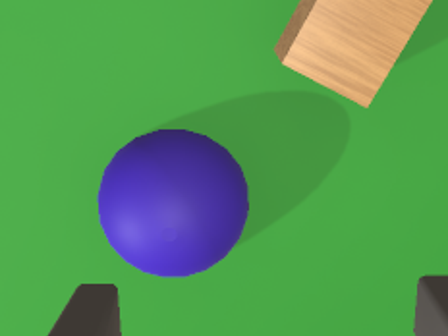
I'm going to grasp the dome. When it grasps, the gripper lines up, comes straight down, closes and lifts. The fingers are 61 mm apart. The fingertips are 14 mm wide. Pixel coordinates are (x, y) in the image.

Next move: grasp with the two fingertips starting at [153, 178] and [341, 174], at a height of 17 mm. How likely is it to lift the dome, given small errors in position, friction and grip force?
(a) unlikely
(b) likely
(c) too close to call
a
